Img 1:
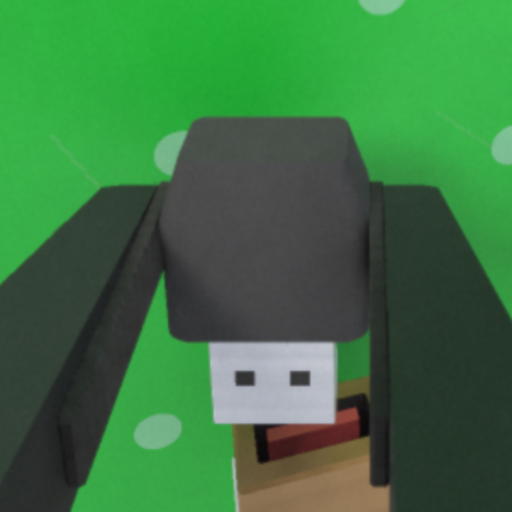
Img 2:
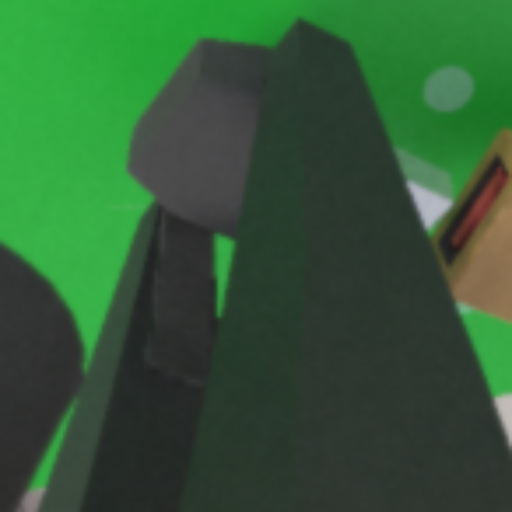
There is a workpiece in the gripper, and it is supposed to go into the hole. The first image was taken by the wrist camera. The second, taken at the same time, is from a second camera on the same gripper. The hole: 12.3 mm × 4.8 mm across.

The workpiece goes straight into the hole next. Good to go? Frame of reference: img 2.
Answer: Not yet. Swing the workpiece's back end 3° toward the bottom of the picture and 2° nearer to the camera, pivoting on its tip. Turn it 14° anticlockwise, as seen from its back end. Shift the workpiece 3.3 mm toward the top of the picture and 1.5 mm nearer to the camera. Then guide it straight in.

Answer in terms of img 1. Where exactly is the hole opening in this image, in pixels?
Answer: (314, 426)

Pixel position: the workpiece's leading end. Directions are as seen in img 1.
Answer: (277, 404)

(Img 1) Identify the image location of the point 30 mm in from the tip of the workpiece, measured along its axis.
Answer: (266, 140)

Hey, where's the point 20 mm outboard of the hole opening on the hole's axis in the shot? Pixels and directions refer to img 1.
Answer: (307, 273)

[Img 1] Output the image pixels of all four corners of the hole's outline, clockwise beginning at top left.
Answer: (252, 419), (366, 392), (377, 434), (257, 465)

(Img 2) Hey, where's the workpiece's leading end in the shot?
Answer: (420, 223)

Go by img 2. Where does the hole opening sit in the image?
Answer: (473, 210)

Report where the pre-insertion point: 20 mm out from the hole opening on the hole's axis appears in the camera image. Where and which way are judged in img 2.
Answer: (308, 142)

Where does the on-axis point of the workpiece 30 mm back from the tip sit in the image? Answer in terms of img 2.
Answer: (166, 106)

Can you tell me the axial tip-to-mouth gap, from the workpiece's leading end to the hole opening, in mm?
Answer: 4.4 mm

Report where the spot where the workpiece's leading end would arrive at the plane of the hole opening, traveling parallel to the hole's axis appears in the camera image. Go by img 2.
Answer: (454, 238)

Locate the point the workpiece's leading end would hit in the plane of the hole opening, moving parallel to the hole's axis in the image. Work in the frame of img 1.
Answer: (279, 435)
